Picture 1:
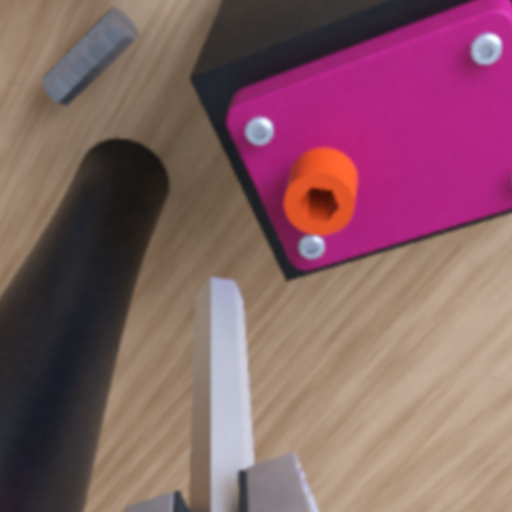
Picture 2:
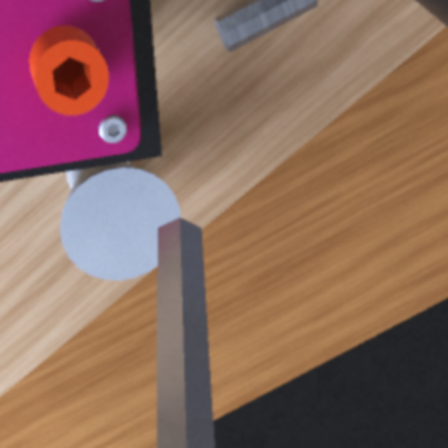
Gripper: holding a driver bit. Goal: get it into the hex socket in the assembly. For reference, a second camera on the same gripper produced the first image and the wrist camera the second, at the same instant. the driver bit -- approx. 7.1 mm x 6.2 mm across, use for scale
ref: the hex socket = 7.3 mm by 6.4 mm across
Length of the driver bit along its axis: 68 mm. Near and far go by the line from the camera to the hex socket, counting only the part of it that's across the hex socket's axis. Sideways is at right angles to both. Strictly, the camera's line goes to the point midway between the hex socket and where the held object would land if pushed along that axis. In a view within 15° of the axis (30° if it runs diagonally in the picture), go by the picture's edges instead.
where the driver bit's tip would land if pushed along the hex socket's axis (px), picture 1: [254, 167]
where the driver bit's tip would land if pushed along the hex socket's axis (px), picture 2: [124, 132]
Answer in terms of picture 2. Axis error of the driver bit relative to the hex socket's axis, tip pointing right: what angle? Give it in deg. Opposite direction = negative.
15
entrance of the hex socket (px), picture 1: [319, 204]
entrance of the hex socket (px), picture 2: [72, 78]
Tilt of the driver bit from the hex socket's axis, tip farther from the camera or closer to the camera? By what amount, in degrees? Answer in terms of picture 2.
2° closer
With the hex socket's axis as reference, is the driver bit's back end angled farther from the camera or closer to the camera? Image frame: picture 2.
farther
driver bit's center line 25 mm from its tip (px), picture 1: [220, 370]
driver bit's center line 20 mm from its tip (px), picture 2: [181, 330]
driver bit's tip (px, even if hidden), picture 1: [219, 297]
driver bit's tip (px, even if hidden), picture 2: [179, 236]
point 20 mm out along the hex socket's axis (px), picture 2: [91, 120]
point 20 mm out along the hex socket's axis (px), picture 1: [309, 264]
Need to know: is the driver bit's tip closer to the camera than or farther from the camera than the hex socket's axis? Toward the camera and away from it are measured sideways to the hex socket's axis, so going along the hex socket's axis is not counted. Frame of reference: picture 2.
farther
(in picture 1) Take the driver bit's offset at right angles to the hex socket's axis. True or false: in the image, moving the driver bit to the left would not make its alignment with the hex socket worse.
False
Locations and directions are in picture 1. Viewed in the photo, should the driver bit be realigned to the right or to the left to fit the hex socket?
Right
